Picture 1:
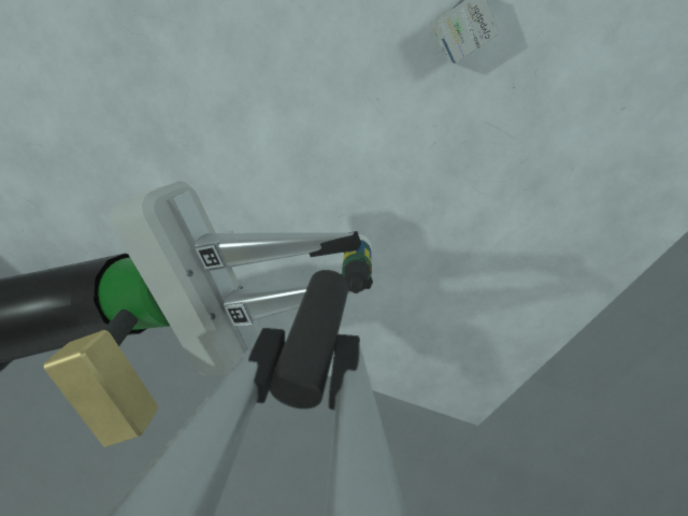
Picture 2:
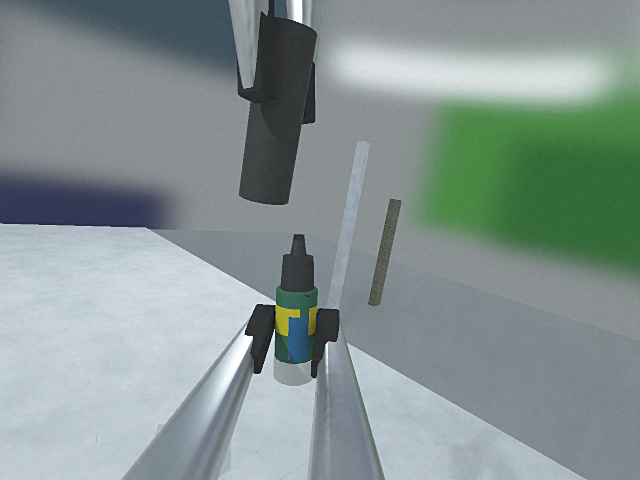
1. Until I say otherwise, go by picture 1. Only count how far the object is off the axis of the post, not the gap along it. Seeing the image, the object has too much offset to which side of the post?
The left

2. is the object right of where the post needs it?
no

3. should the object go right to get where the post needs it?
yes

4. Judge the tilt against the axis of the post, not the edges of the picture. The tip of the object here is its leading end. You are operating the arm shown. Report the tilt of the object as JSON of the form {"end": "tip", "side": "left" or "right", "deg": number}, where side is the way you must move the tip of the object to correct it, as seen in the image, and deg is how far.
{"end": "tip", "side": "left", "deg": 5}

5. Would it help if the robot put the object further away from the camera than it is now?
Yes

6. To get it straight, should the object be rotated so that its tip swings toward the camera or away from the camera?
Away from the camera

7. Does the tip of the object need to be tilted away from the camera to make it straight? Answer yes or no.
yes

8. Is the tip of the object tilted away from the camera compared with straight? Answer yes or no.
no
